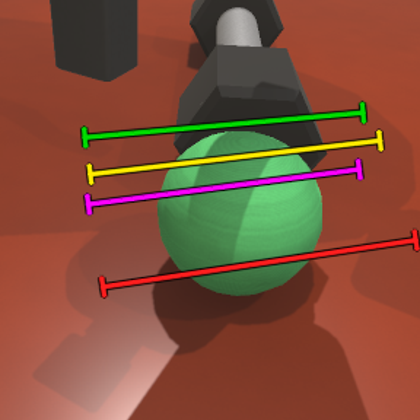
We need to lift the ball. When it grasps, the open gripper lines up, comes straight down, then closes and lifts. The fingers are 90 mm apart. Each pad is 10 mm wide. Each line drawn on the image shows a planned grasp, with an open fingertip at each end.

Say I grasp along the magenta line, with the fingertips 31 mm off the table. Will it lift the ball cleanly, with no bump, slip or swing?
Yes
